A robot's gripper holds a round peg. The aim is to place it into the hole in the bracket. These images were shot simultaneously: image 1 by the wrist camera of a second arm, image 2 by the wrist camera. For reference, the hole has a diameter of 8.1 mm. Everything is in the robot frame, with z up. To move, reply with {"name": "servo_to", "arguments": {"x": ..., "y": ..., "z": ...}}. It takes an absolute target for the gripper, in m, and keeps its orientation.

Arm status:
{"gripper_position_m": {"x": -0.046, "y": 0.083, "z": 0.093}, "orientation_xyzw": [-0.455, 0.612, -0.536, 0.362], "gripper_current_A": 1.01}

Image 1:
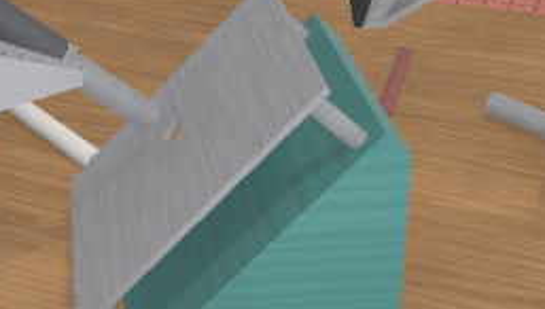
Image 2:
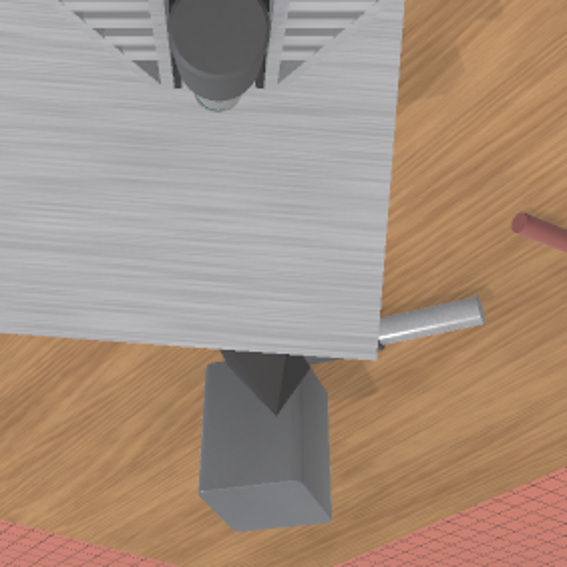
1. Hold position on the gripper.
{"name": "servo_to", "arguments": {"x": -0.046, "y": 0.083, "z": 0.093}}
